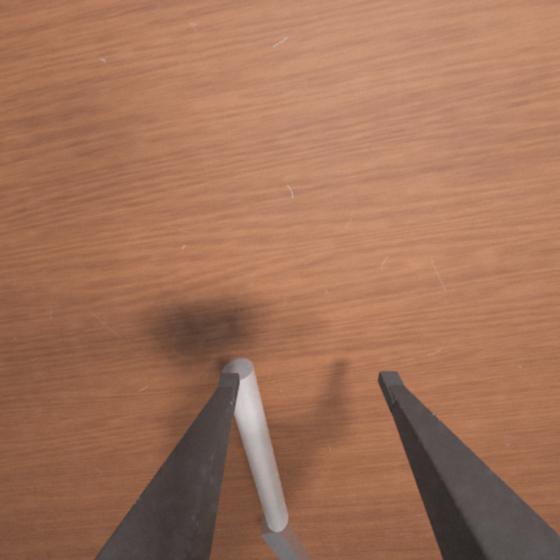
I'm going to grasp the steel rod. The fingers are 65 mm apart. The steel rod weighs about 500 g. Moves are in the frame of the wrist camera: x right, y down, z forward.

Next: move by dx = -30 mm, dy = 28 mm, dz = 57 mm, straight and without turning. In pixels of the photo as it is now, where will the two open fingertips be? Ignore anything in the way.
(208, 387) and (302, 386)

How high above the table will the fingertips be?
10 mm

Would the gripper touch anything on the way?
No.

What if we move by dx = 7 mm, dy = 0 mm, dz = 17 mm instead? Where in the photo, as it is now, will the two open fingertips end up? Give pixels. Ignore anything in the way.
(256, 366) and (378, 364)

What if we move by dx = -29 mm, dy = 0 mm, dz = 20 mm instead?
(192, 364) and (311, 362)

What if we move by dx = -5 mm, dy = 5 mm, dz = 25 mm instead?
(236, 369) and (351, 368)

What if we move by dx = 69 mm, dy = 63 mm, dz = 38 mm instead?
(360, 457) and (467, 456)
